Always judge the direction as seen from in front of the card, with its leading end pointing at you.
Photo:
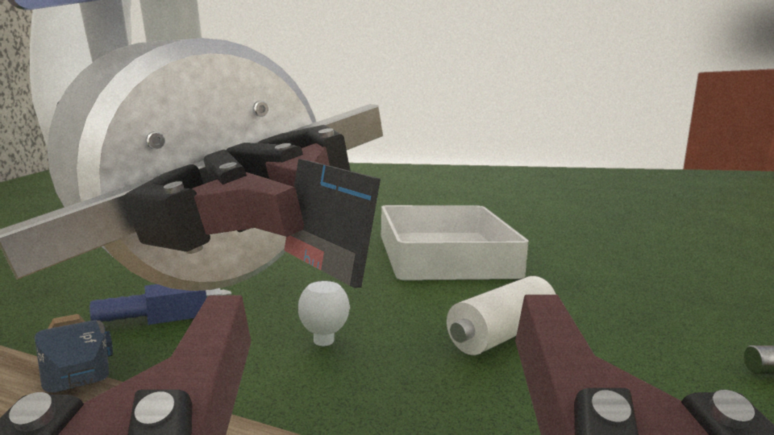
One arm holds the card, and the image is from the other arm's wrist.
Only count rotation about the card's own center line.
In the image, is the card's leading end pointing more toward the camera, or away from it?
Toward
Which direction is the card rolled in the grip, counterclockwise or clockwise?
Clockwise
